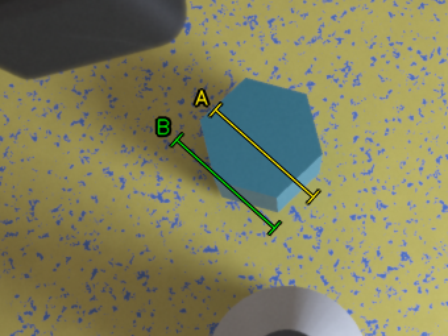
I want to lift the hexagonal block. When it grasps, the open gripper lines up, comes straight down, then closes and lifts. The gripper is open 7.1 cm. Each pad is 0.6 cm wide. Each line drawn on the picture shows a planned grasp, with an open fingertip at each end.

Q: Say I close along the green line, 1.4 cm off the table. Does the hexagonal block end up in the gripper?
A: No
